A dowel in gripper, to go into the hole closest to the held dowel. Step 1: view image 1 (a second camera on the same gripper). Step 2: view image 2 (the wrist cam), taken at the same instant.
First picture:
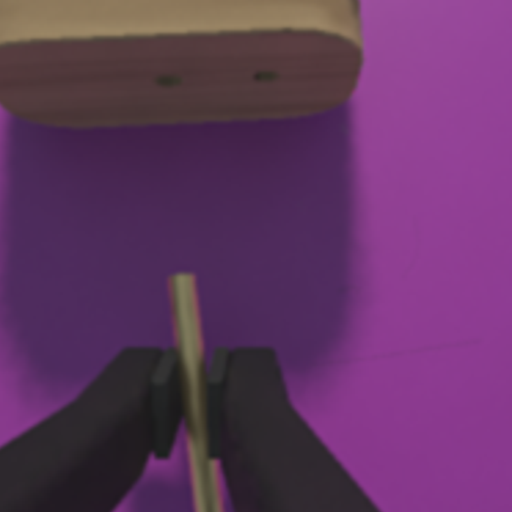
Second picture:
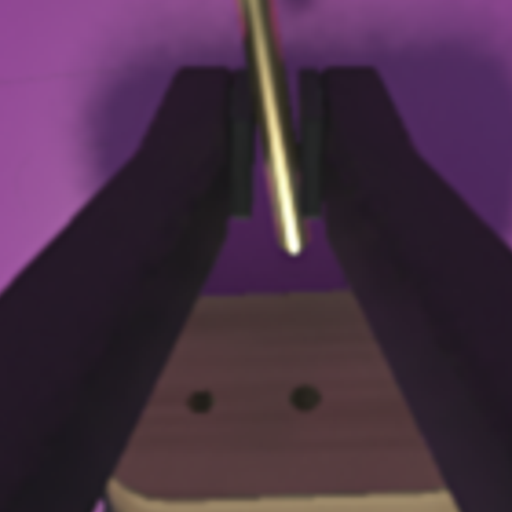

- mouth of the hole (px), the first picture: x=168, y=80
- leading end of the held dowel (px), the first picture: x=181, y=276
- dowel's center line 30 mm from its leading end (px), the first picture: x=204, y=469
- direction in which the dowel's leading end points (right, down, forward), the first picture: [-0.13, -0.99, 0.07]
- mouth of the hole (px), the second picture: x=305, y=397
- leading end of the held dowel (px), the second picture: x=294, y=239
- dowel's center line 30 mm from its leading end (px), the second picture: x=263, y=51
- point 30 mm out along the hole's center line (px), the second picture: x=294, y=253
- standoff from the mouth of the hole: 29.9 mm
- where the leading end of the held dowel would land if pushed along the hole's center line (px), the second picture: x=305, y=382
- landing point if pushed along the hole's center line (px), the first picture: x=170, y=87

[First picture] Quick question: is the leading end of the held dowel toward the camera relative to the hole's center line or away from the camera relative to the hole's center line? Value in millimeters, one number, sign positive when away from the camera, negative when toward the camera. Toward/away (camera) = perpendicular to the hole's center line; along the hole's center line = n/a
+2.7

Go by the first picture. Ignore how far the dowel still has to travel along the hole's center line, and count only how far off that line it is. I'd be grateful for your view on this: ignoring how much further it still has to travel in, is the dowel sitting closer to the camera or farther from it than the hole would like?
farther

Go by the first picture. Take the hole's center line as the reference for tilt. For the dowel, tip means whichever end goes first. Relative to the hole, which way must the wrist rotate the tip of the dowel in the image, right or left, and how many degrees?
Right, 4 degrees

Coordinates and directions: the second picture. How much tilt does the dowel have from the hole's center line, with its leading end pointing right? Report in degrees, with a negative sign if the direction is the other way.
+4

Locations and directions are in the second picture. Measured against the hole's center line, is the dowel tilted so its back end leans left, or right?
left

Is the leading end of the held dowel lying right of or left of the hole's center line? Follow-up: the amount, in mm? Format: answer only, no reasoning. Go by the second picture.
right, 0.2 mm

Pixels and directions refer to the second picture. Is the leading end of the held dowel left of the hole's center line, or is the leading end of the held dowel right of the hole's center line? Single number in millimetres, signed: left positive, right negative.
-0.2
